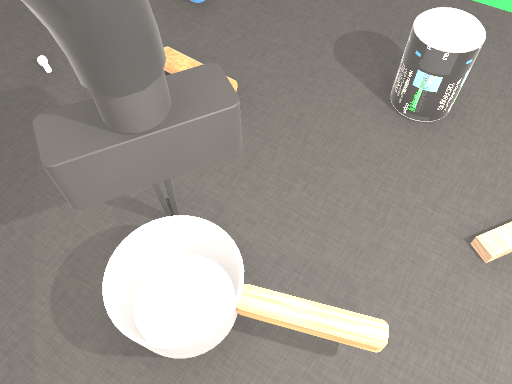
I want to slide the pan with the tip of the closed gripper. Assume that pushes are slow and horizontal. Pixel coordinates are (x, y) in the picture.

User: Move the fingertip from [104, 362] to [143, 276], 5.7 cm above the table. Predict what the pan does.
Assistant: It slides, and turns clockwise by about 30° (seen from above).
